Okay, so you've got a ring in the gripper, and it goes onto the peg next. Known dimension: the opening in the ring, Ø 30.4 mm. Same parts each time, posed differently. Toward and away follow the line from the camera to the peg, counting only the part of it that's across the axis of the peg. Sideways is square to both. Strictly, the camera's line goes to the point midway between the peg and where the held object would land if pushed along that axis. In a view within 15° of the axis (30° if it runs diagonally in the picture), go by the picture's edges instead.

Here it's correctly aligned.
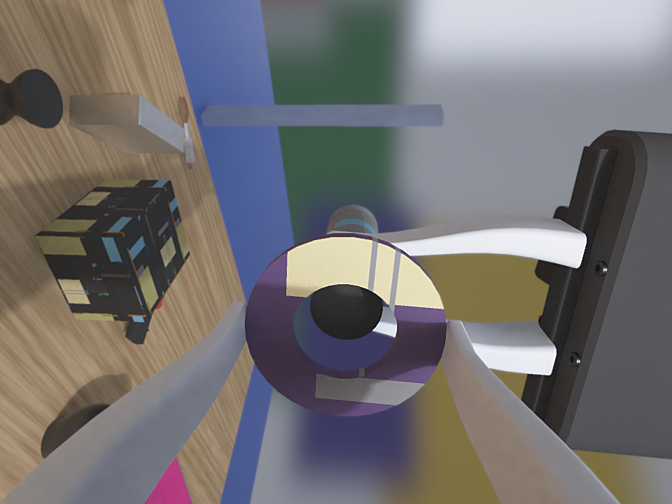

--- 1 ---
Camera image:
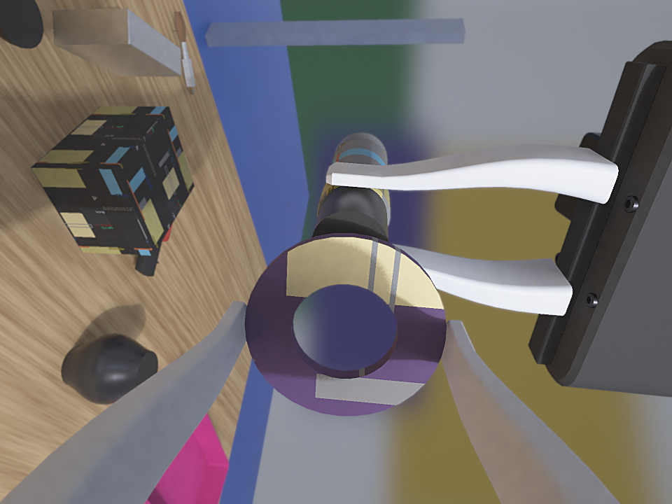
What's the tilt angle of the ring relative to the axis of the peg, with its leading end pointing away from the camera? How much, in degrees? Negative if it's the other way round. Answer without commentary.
10
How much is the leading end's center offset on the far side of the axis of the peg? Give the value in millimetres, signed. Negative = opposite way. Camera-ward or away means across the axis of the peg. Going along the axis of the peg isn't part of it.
19.2
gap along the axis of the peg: 13.5 mm

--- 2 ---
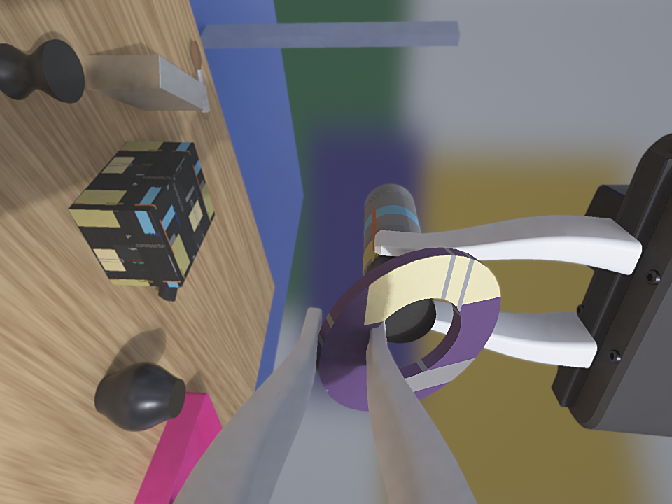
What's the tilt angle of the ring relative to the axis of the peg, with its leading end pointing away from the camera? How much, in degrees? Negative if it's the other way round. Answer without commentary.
-9
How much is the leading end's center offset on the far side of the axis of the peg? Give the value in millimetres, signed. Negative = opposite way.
-6.3
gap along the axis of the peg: 16.1 mm

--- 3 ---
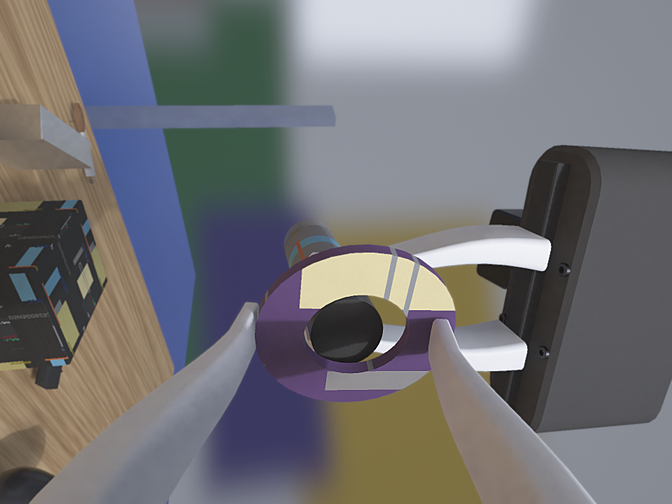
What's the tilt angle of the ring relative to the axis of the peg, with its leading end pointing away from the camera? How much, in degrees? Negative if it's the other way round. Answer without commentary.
-12
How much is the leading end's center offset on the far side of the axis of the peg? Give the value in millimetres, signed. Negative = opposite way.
-5.6
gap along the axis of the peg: 7.5 mm

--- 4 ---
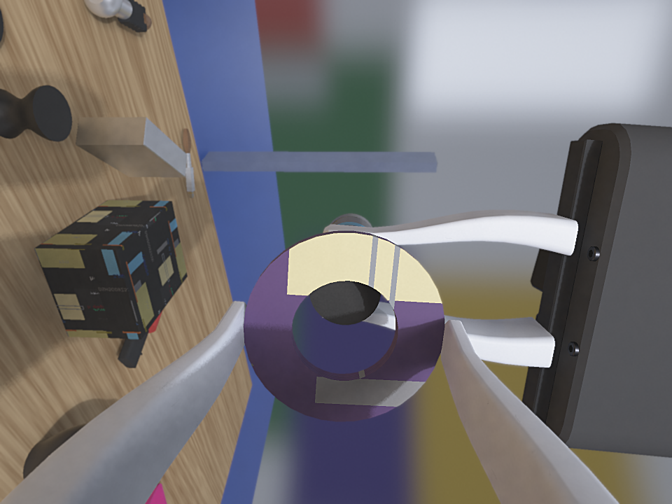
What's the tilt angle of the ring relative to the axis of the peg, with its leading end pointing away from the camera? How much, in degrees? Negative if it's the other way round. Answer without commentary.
0
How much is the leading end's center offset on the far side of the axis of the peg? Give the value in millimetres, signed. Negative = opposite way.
6.2
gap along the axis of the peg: 14.3 mm

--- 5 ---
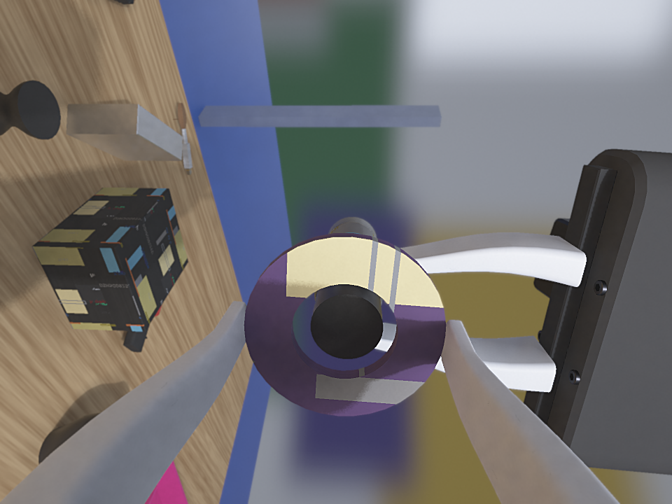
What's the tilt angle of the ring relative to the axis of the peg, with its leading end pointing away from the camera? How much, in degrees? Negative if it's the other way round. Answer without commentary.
0
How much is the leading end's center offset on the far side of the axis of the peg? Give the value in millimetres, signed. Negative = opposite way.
-5.9
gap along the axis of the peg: 9.9 mm

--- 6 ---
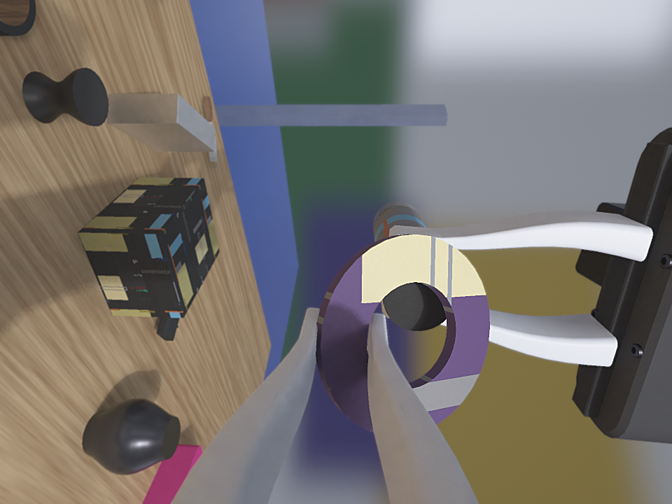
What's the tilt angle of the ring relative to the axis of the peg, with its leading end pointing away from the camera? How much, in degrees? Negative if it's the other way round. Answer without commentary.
8
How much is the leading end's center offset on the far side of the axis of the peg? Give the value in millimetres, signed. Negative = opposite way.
0.7
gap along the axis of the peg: 17.7 mm

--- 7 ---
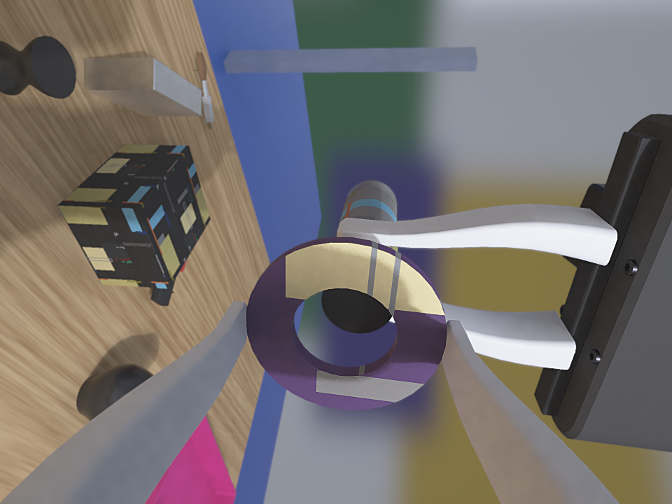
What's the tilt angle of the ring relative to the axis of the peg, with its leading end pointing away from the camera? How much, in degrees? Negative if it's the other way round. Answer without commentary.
0
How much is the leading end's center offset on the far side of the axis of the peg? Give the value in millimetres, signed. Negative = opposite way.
1.5
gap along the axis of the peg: 11.0 mm
